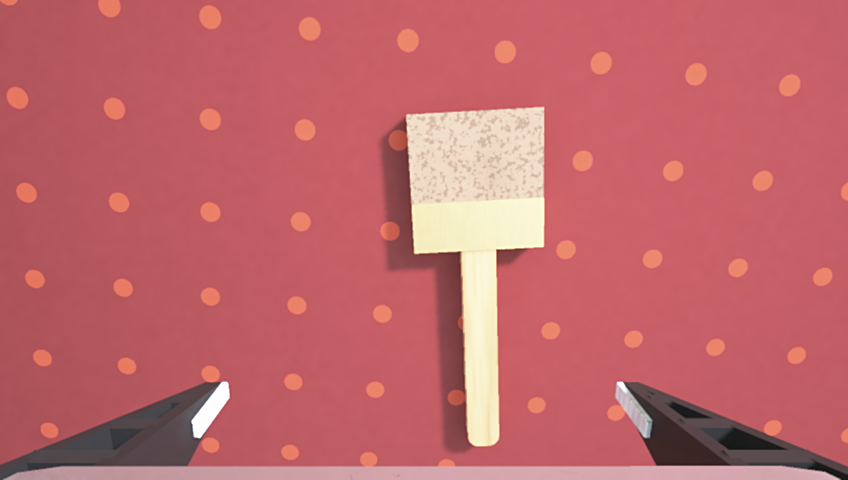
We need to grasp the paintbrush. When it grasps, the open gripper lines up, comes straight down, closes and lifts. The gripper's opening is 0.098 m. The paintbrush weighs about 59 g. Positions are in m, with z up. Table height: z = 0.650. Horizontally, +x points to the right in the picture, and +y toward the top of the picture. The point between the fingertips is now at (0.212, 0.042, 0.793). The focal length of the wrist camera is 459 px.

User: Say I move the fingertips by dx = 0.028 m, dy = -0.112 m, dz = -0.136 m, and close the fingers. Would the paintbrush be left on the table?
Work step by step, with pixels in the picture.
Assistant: Open fingertips: (387, 430) and (550, 430)
Their height above the table: 0.007 m
Way in: clear.
The fingers overlap it by 0.005 m from their tips.
Width at the pads: 0.017 m
Once gripped, the pads press on it head-on.
Weight: about 59 g
Center of mass: (477, 242), 0.116 m horizontally from the middle of where it's gripped
The pads can hold that.
Answer: No.
